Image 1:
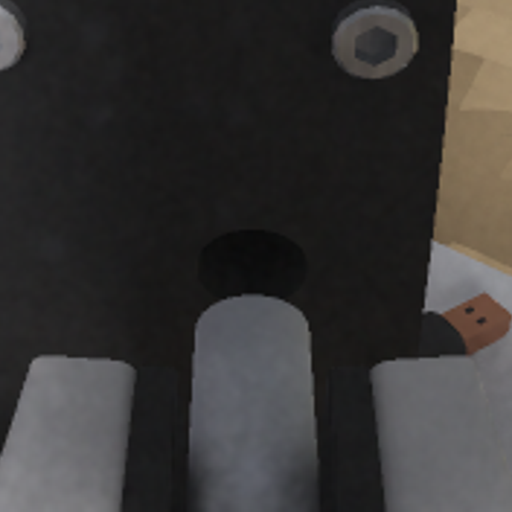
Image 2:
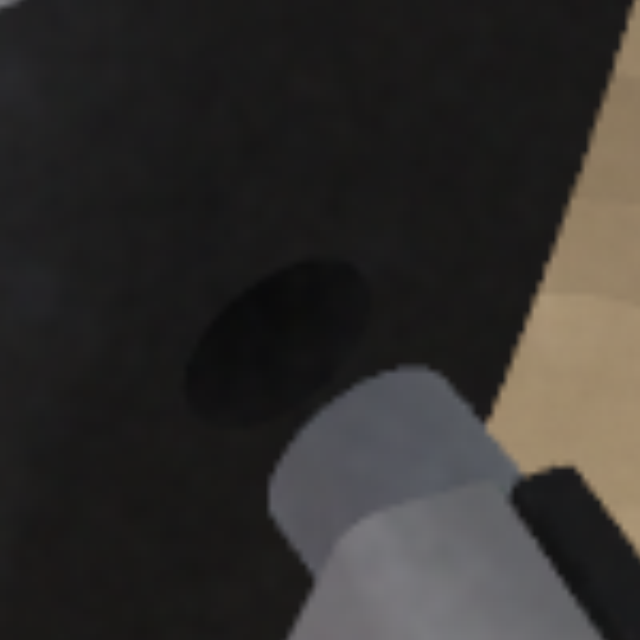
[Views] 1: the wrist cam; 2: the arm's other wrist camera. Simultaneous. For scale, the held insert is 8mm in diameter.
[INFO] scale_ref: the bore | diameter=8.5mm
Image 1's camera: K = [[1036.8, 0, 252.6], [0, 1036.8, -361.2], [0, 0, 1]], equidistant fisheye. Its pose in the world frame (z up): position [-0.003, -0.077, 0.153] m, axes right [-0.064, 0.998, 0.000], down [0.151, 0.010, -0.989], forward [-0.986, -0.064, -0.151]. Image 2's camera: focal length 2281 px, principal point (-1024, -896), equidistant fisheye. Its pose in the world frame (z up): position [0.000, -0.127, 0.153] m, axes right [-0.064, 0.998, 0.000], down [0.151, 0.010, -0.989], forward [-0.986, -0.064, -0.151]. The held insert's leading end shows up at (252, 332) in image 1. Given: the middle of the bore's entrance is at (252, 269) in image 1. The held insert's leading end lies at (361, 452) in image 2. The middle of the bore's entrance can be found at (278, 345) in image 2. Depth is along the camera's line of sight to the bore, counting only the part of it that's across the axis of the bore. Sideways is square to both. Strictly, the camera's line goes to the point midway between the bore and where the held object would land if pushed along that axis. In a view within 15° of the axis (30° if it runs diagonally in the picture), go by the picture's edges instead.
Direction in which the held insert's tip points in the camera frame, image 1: [0.00, -0.15, 0.99]
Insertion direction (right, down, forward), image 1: [0.00, -0.15, 0.99]
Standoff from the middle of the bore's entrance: 7.0 mm
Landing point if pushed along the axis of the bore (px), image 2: (279, 344)
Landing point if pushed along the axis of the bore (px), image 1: (252, 268)

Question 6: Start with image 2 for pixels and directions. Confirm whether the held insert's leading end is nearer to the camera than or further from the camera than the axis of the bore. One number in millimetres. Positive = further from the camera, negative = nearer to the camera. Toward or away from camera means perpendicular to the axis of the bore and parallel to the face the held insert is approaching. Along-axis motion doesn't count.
-0.1
